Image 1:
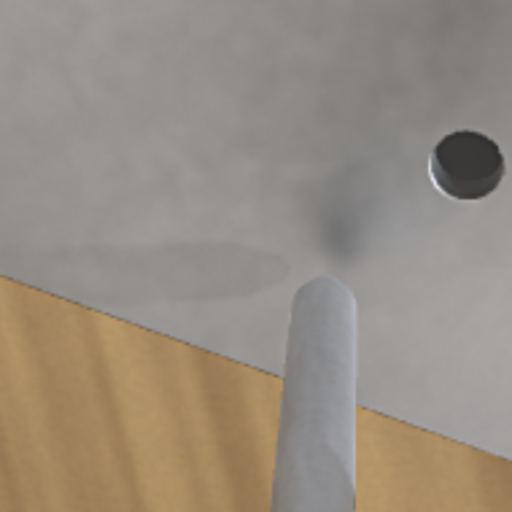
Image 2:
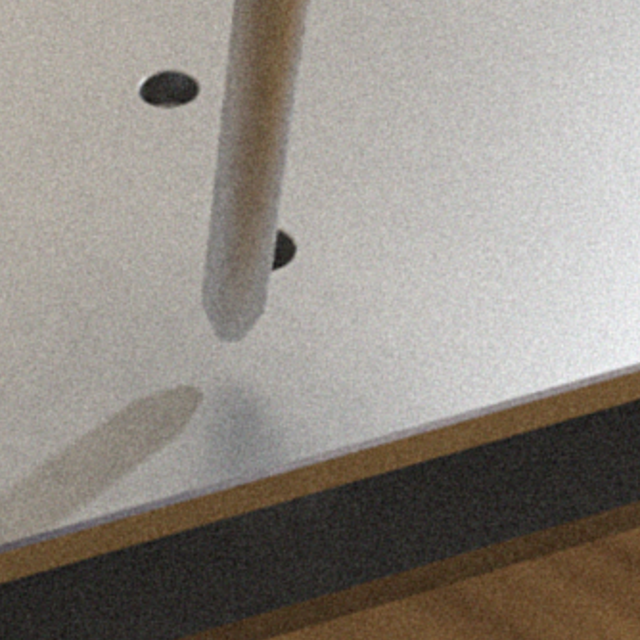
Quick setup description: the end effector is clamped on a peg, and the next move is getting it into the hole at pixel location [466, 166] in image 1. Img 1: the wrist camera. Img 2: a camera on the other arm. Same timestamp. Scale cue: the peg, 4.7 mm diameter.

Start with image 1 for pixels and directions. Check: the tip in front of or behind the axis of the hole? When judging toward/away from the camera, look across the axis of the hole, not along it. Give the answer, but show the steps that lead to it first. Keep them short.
Image 1: tip at (325, 290), hole at (466, 166)
Image 2: tip at (229, 331), hole at (261, 247)
Let g be the gap along the axis, d the offset away from image 1's camera, and s the offset to the right in image 1
s ≈ -7.9 mm
In image 1 it looks 10.3 mm out along the axis: 0.38 g + 0.92 d + 0.09 s = 10.3
In image 2 it looks -6.1 mm out along the axis: 0.73 g - 0.61 d + 0.31 s = -6.1
Solving: g = 3.7 mm, d = 10.4 mm
Answer: Behind
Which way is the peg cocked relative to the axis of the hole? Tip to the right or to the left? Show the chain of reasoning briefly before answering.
Tip at (325, 290)
20 mm back along its center line: (315, 452)
If it were straight, that would be at (272, 449)
The difference has a component of 42.5 px to the right
At about 16.95 px/mm, that's 42.5 / 16.95 = 2.5 mm
Its tail end leans asin(2.5 / 20) = 7° that way, so its tip points to the left
Answer: Left
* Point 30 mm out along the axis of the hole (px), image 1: (434, 384)
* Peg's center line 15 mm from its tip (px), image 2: (250, 165)
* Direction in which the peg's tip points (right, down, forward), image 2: [-0.02, 0.78, 0.62]
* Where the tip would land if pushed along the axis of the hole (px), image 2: (230, 365)
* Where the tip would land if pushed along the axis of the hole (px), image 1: (332, 267)
